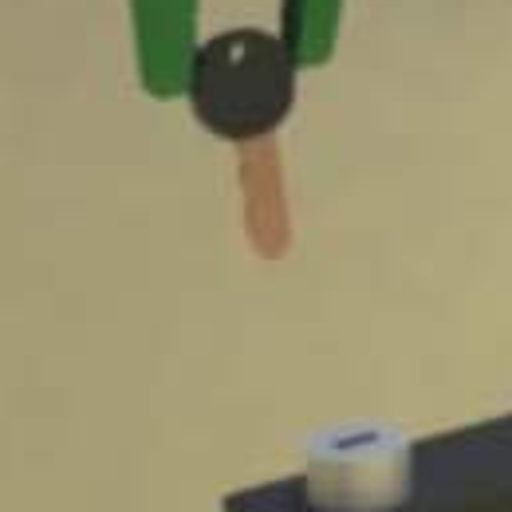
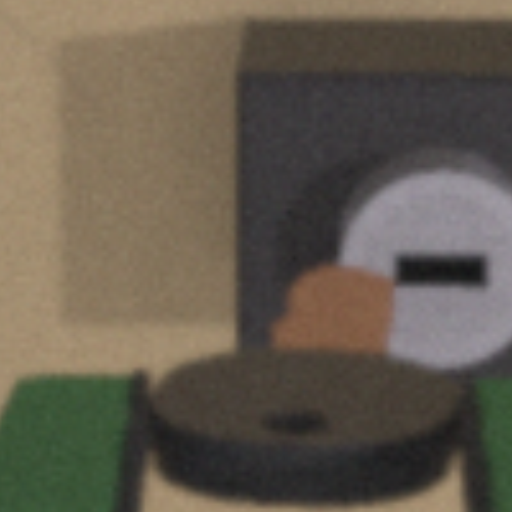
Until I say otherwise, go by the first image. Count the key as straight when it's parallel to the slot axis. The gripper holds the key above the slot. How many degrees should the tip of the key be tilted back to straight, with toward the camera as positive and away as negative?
+2°

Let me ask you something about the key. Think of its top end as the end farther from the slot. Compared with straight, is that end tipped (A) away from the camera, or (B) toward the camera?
B

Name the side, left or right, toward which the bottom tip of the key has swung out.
right

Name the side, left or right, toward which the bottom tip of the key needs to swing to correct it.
left

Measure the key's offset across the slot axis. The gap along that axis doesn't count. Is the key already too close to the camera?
No

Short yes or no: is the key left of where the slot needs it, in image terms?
Yes
